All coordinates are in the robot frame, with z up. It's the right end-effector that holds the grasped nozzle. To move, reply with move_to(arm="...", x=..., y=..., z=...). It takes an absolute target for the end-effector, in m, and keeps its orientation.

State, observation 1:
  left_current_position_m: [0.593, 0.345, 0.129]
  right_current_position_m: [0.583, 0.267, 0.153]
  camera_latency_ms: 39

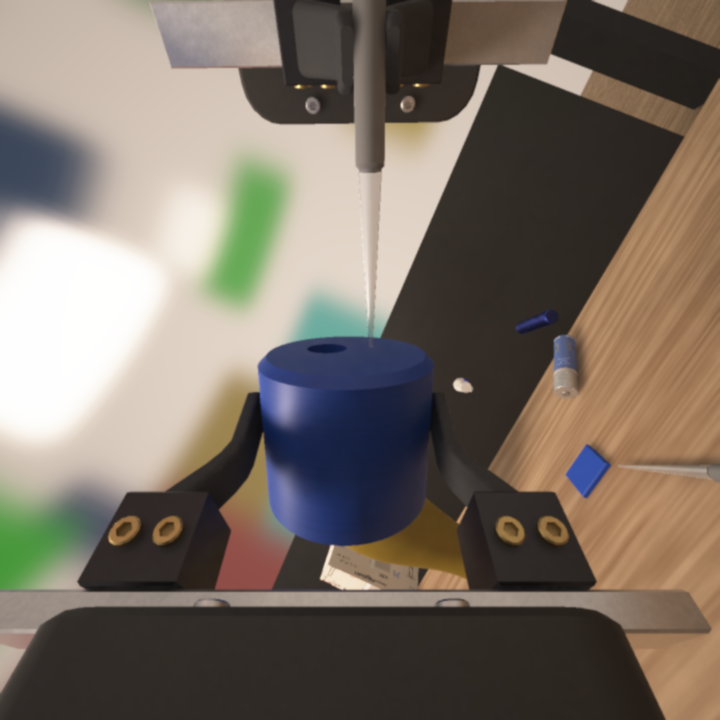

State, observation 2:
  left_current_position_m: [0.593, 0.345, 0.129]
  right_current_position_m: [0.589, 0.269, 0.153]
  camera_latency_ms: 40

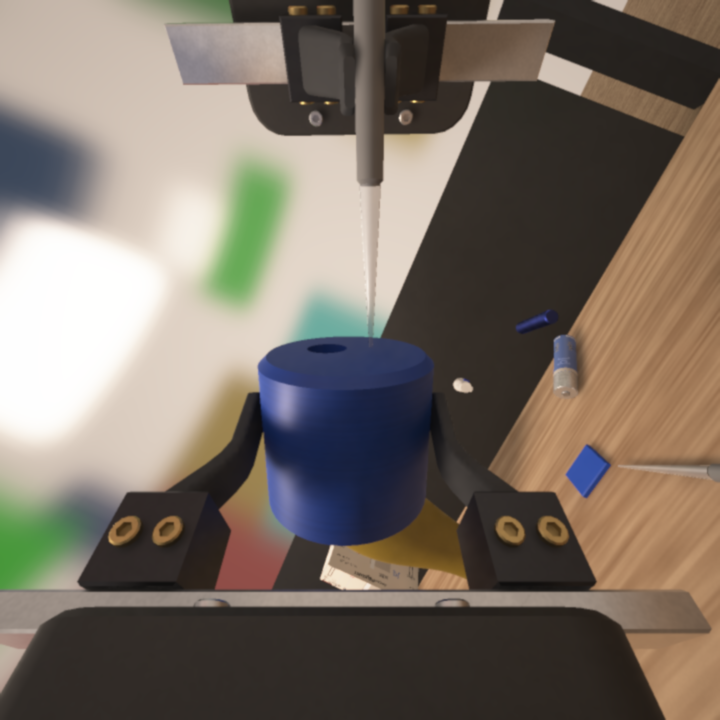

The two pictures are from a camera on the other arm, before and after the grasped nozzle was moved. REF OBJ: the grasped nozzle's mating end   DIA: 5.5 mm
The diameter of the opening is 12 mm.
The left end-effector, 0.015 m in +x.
move_to(arm="left", x=0.608, y=0.345, z=0.129)
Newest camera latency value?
40 ms
